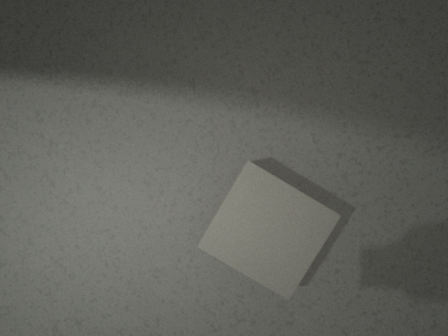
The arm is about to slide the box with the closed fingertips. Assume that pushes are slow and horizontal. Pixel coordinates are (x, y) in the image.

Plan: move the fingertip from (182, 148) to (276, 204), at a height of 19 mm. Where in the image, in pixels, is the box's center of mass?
(266, 228)

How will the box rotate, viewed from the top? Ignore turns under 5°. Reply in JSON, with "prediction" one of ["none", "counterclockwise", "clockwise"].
{"prediction": "clockwise"}
